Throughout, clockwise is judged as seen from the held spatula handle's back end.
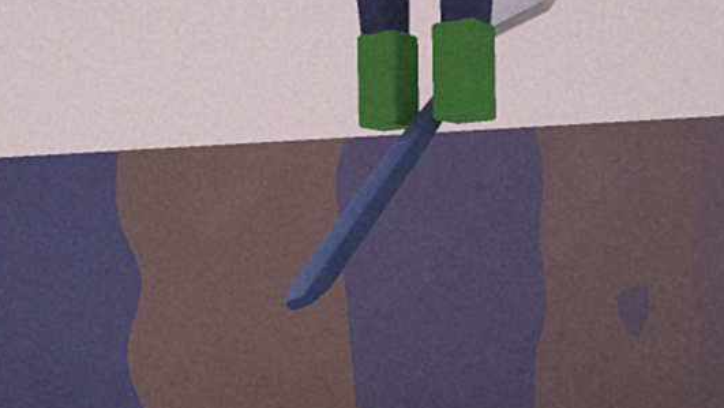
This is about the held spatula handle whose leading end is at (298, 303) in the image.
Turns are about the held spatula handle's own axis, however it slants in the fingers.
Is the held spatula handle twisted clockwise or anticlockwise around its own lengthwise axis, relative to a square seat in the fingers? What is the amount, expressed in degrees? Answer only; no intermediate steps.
clockwise, 18 degrees
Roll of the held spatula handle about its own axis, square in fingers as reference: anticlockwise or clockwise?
clockwise
